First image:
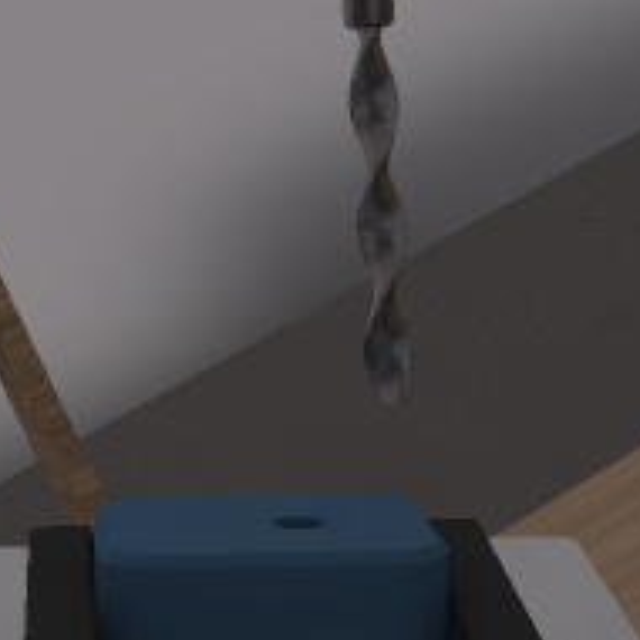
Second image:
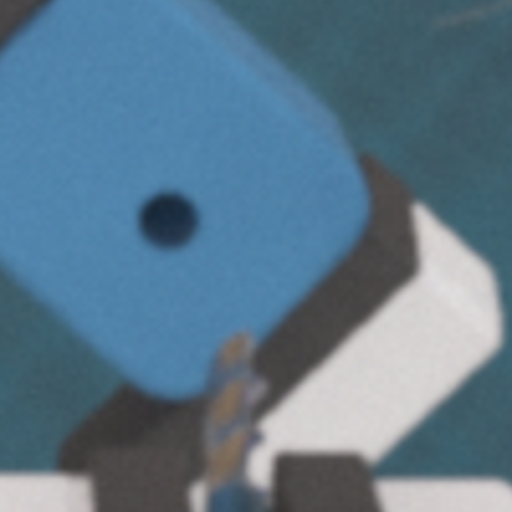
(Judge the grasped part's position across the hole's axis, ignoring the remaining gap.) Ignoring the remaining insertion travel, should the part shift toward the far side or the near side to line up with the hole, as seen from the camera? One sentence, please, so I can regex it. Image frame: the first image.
It should shift toward the far side.

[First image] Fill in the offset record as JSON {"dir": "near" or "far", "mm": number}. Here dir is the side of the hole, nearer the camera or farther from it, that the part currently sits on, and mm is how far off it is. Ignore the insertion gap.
{"dir": "near", "mm": 1}

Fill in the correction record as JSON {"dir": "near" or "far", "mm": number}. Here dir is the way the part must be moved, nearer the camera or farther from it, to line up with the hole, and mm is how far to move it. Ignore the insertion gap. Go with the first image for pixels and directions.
{"dir": "far", "mm": 1}

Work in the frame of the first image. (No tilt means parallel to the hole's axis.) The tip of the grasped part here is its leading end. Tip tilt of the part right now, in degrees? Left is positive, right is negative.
-3°

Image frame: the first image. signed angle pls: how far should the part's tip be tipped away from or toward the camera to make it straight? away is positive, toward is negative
-3°

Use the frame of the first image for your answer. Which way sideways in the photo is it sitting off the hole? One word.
right
